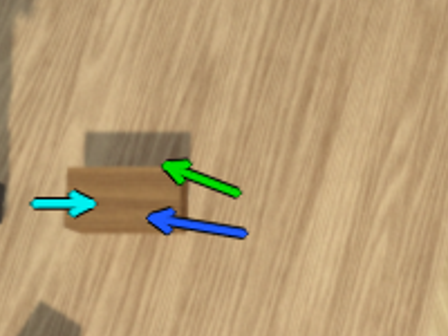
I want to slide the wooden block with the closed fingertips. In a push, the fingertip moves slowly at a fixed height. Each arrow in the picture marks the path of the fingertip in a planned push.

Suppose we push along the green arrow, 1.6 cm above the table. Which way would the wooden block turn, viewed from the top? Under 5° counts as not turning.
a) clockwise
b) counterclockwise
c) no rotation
b
